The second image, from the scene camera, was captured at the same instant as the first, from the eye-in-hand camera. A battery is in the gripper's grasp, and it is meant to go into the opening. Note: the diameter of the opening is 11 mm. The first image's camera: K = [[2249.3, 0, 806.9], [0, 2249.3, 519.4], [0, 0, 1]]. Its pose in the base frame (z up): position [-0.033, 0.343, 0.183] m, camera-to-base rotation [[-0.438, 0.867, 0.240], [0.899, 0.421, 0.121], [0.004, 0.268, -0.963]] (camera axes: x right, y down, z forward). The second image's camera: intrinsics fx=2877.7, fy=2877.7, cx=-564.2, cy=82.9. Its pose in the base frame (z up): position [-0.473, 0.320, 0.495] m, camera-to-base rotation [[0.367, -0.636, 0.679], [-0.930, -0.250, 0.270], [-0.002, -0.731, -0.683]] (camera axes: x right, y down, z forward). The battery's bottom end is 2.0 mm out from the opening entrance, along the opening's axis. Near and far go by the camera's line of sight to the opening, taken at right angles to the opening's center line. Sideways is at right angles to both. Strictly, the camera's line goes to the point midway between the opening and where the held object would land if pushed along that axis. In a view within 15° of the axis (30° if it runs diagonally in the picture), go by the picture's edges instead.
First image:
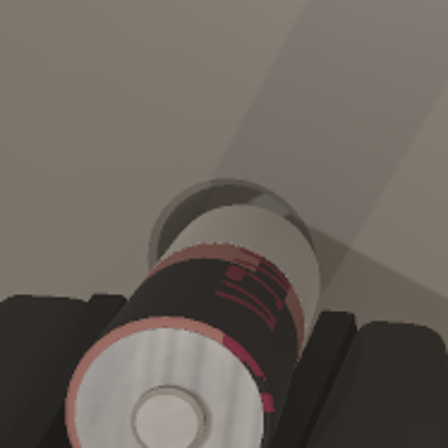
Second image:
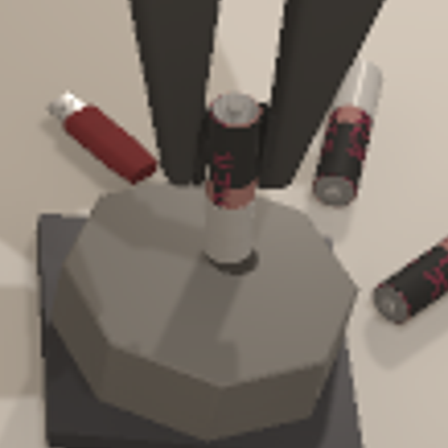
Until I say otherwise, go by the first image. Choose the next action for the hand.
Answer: Tilt the battery's back end 8.5 degrees left, pivoting on its leading end. Shift the battery 1.2 mm left and 0.8 mm up in the image. Then slide it straight in.
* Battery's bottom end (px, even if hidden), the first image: (244, 278)
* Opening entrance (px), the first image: (232, 262)
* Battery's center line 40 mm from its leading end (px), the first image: (178, 401)
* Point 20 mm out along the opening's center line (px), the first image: (154, 313)
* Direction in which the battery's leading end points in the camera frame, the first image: [-0.15, -0.27, 0.95]
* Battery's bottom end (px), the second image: (227, 247)
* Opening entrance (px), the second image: (232, 255)
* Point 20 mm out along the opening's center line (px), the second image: (249, 193)
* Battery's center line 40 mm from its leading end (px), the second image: (234, 121)
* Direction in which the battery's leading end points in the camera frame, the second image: [0.15, 0.71, 0.68]
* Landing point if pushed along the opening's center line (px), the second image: (225, 253)
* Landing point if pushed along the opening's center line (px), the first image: (250, 274)
